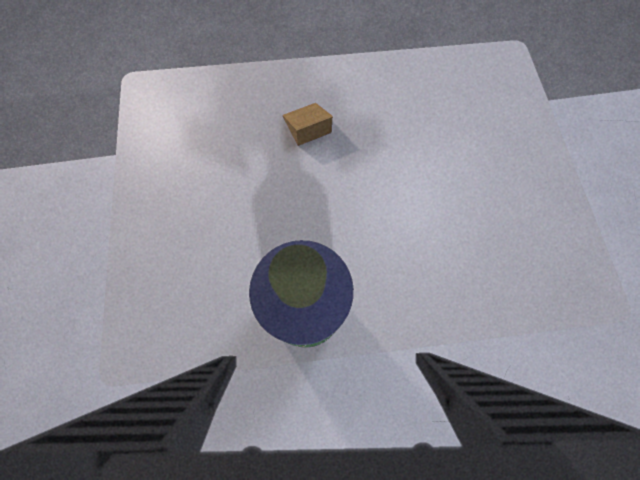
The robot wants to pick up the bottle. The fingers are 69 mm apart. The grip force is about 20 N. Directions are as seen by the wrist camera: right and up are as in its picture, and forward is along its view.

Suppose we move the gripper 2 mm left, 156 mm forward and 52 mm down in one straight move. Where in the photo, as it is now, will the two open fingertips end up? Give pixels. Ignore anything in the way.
[279, 356] and [361, 355]

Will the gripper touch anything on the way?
No.
